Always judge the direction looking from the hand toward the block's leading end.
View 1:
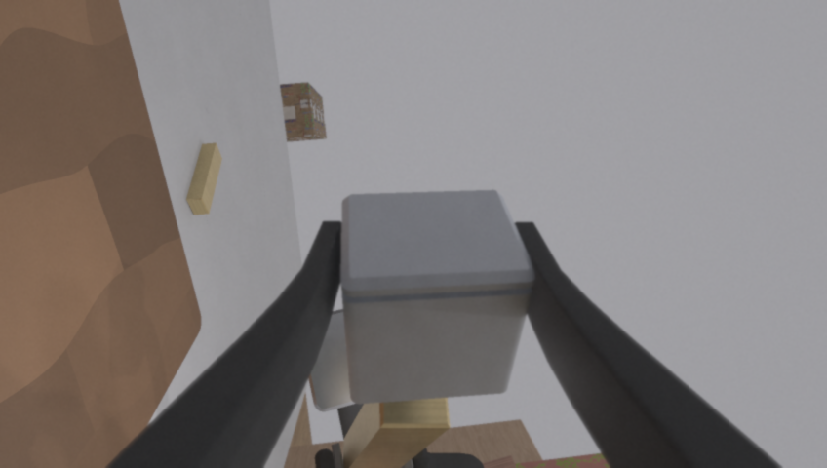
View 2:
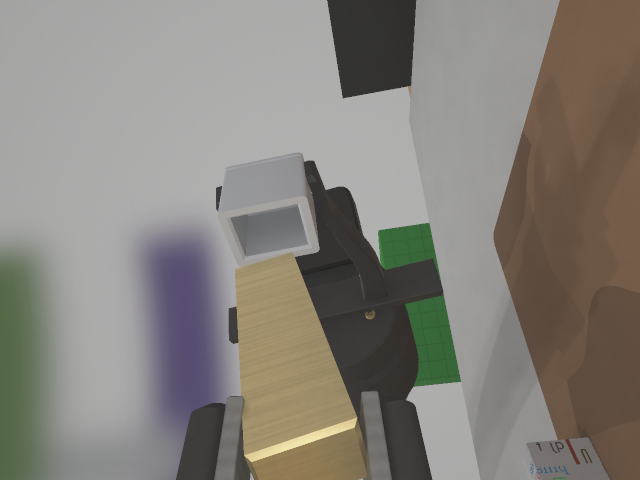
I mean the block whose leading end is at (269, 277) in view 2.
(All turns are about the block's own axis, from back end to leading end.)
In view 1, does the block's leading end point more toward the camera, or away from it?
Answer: Toward
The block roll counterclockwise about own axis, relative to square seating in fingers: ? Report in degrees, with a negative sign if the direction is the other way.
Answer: 12
